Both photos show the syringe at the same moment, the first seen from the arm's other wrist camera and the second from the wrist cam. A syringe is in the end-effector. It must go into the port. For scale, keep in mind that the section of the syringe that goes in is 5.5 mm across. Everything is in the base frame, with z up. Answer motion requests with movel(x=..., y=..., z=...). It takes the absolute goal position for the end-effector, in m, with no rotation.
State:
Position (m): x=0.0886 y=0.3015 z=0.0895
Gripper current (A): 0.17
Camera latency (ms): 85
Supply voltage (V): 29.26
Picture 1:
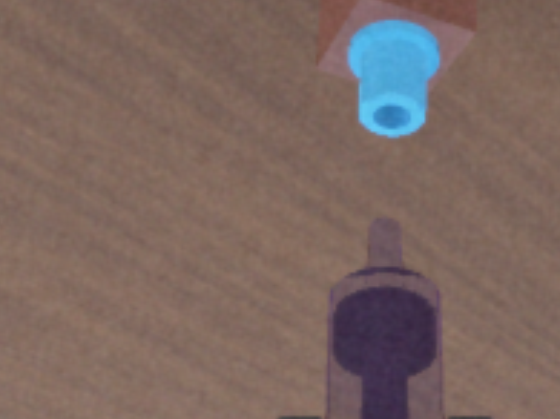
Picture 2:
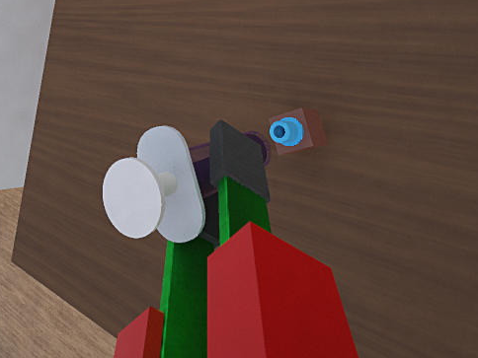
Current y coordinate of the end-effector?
0.3015 m

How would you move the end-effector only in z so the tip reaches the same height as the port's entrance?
movel(x=0.0886, y=0.3015, z=0.0640)

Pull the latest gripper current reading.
0.17 A
